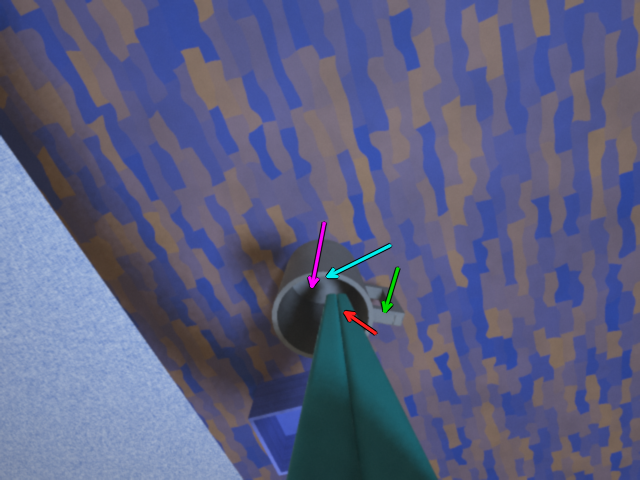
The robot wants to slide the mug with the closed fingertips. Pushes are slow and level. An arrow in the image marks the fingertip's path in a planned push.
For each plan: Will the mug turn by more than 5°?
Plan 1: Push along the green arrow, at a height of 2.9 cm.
Yes
